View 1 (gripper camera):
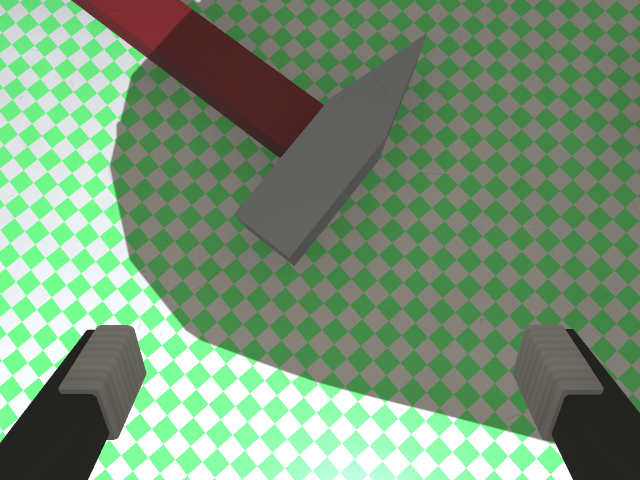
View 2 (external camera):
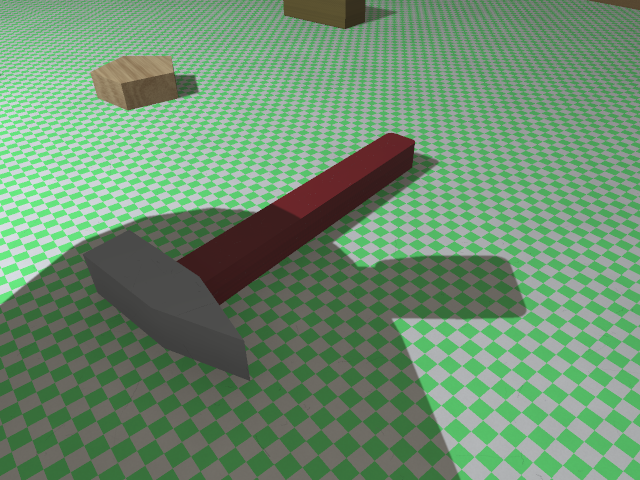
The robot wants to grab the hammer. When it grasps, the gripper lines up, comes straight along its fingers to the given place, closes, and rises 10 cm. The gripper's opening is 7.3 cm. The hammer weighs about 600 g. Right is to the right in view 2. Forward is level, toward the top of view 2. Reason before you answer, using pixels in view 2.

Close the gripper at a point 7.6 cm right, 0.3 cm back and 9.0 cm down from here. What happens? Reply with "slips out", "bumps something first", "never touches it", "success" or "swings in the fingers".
Open fingertips: [138, 333] and [180, 235]
Their height above the table: 2.5 cm
Way in: clear.
The fingers overlap it by 0.8 cm from their tips.
They meet a corner or a slope.
That's too steep for friction to hold.
Answer: slips out
